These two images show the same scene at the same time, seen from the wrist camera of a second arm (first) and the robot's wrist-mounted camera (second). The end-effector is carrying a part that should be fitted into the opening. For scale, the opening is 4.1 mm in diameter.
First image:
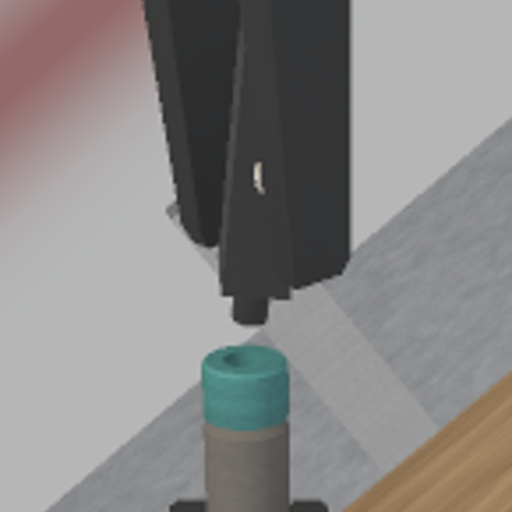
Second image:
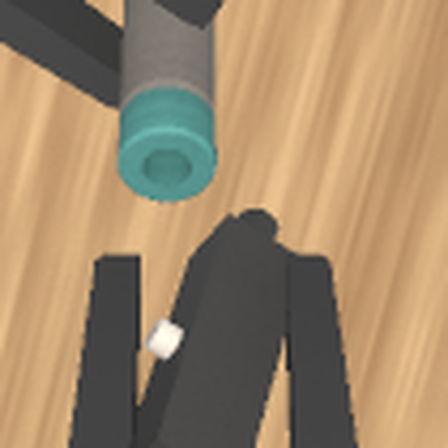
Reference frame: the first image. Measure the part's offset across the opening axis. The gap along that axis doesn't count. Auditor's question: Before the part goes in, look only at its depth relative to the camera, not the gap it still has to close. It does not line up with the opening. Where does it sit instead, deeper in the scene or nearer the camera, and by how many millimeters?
Deeper in the scene, 9.5 mm

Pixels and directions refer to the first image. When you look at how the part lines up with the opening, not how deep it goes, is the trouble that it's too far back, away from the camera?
Yes

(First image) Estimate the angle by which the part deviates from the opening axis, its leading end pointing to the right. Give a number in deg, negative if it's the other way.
-6

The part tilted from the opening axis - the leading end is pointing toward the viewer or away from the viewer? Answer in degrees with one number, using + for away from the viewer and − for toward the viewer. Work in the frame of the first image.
+10
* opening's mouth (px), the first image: x=244, y=359
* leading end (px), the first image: x=249, y=318
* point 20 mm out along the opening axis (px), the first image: x=240, y=149
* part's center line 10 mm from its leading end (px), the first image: x=259, y=227
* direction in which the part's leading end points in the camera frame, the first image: [-0.11, 0.79, 0.61]
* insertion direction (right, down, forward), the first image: [0.01, 0.89, 0.46]
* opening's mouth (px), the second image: x=166, y=167
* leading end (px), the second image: x=257, y=223
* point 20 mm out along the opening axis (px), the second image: x=163, y=337
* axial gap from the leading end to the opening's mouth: 0.5 mm
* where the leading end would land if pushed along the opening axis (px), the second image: x=257, y=219
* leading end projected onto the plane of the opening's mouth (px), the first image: x=249, y=323

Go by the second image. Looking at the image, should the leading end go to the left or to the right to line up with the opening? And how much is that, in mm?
7.6 mm left

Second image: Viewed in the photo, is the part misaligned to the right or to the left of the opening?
Right
